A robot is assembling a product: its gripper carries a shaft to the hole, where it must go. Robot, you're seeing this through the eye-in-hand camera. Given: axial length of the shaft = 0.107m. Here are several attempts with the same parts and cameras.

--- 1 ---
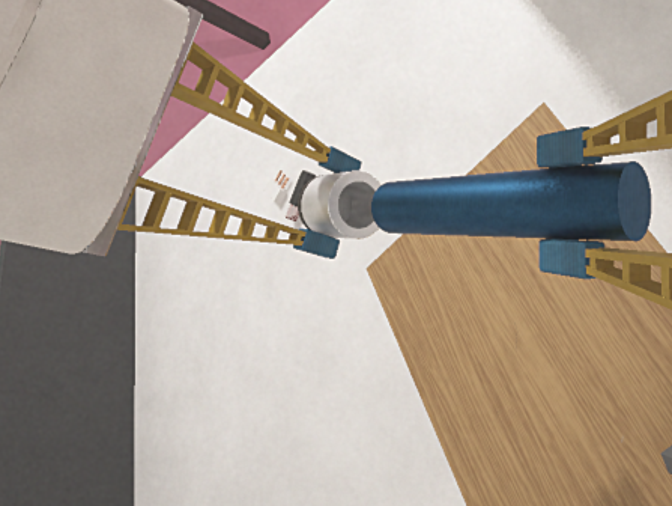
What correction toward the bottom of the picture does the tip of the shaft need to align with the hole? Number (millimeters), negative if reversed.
-1
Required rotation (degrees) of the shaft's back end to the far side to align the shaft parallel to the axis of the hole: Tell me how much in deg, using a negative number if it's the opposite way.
-3
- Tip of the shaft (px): (392, 207)

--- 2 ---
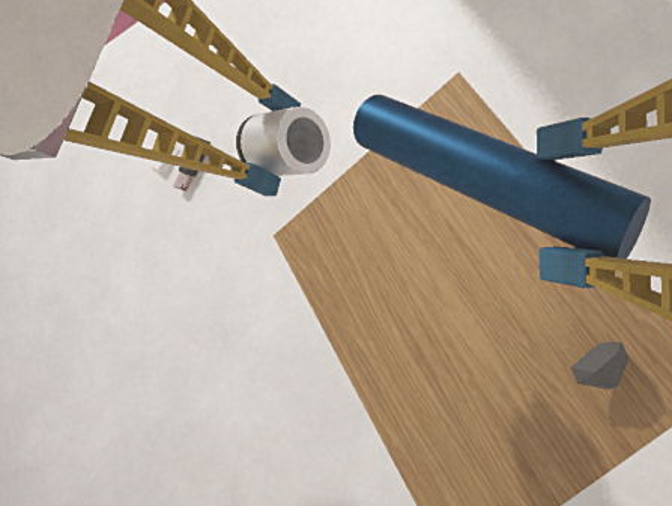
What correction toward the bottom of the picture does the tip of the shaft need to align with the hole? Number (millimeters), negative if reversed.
4
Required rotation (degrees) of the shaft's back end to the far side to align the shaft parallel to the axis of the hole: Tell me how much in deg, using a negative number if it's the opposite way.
6
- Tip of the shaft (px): (374, 121)

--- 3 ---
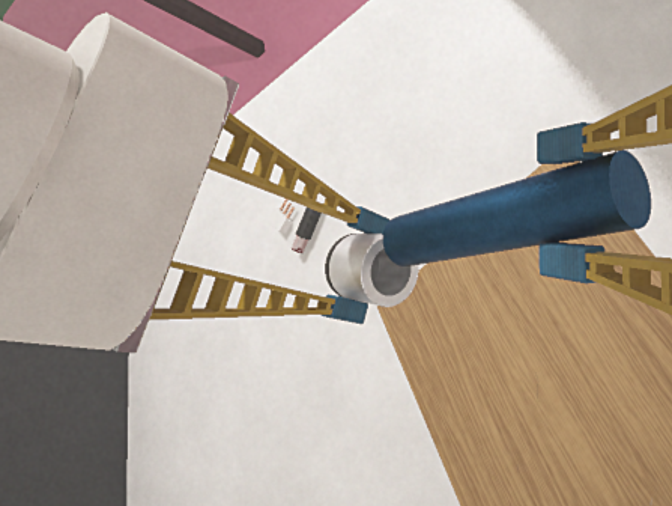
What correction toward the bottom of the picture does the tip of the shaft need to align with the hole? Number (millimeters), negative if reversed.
14
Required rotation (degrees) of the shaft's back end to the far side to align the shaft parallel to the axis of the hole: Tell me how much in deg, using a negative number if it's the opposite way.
4
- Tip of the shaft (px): (404, 240)

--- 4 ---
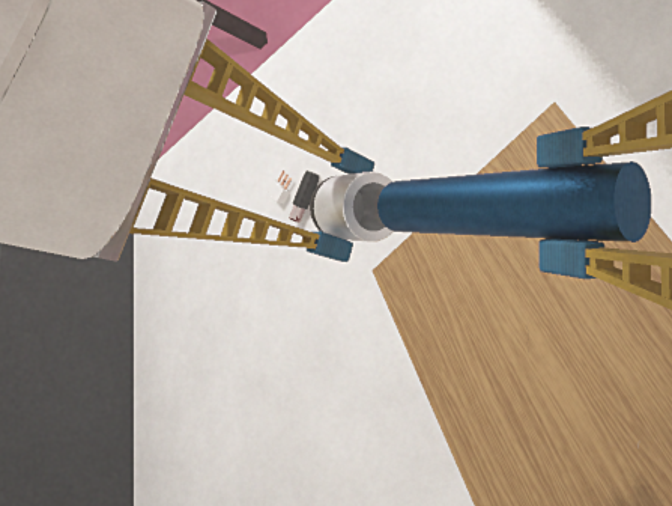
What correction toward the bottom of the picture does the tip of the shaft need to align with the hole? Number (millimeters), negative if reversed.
0
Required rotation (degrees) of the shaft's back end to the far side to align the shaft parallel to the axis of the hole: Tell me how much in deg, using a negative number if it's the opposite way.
0
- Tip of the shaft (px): (399, 206)

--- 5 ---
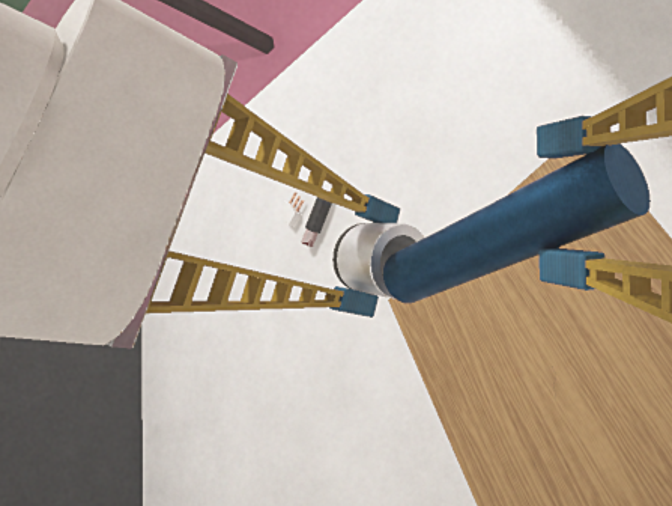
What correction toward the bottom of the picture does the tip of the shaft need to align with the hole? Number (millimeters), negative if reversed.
-6
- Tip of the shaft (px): (405, 277)

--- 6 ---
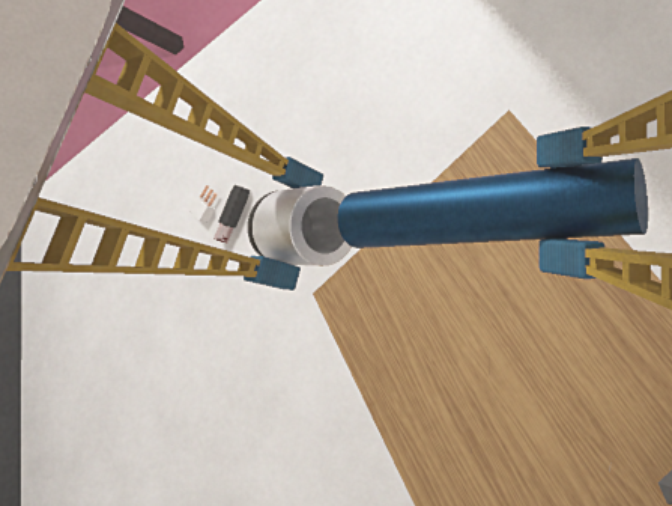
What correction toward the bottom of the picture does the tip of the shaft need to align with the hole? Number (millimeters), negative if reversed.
2
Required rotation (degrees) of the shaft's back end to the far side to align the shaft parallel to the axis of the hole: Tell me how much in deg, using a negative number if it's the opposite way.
-9
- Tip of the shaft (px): (357, 219)

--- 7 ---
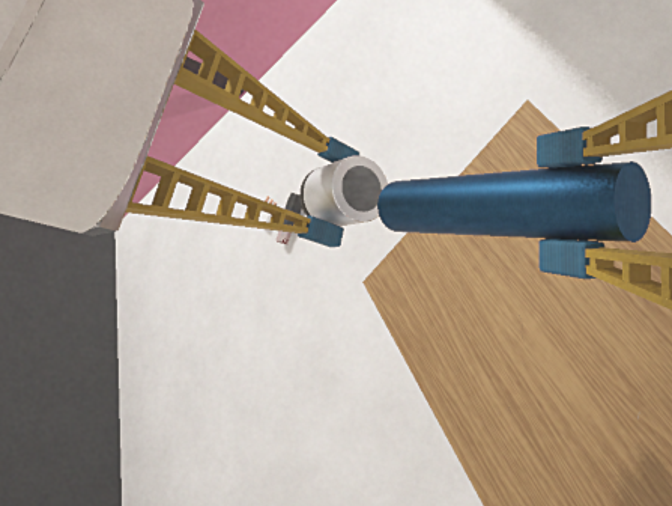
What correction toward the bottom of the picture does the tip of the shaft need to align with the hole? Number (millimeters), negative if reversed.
-12
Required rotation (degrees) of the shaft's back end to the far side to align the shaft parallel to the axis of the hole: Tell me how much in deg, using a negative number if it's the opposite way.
3
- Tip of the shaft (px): (399, 206)

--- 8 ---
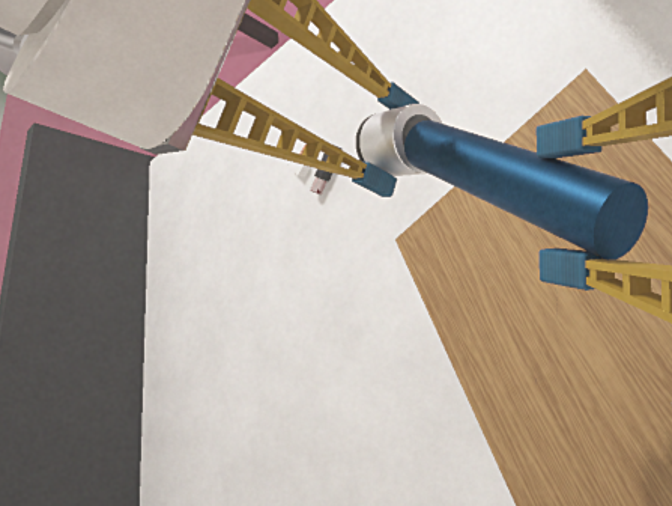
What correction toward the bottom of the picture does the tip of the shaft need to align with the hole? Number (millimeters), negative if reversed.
-3
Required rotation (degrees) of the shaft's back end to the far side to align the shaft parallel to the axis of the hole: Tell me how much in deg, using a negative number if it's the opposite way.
13
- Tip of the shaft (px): (426, 145)
